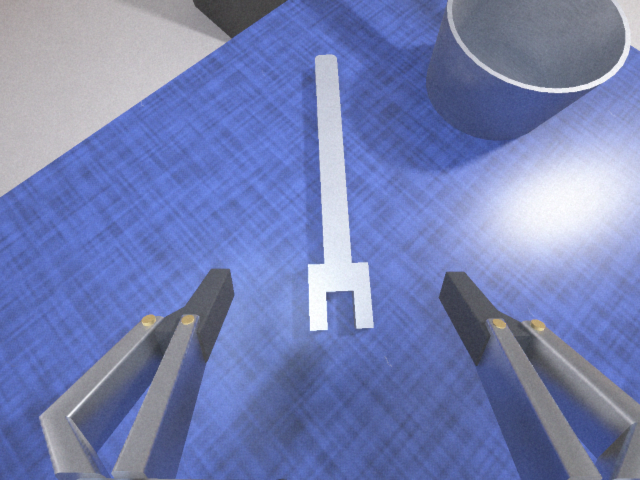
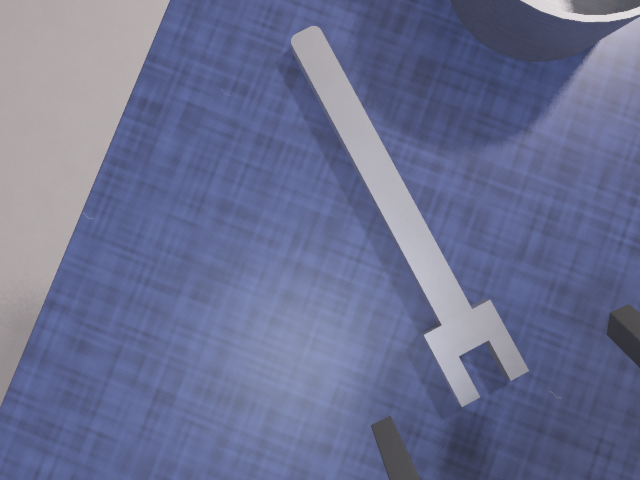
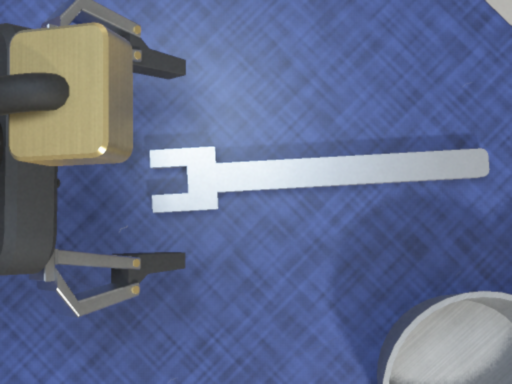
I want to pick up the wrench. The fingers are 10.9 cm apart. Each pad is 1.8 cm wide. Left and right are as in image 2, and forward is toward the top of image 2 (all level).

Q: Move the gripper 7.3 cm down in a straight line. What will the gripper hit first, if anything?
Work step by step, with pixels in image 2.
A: Path of the gripper's tip: [502, 374] to [457, 350]
Height above the table: 6.7 cm to -0.6 cm
After 6.1 cm, a finger hits the table at [561, 316].
Answer: The table
